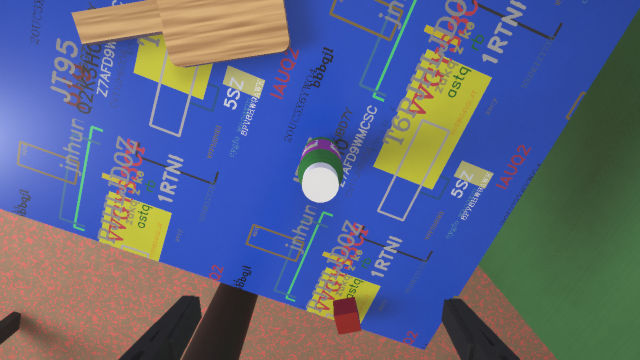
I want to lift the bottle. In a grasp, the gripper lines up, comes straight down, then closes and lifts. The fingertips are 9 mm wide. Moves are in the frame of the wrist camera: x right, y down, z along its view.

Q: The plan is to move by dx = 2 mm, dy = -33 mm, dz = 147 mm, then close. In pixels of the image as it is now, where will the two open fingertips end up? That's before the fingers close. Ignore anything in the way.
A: (268, 197) and (376, 198)

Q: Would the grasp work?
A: No

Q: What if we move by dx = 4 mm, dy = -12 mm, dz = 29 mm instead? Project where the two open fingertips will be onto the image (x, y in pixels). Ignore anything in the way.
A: (233, 255) and (427, 257)
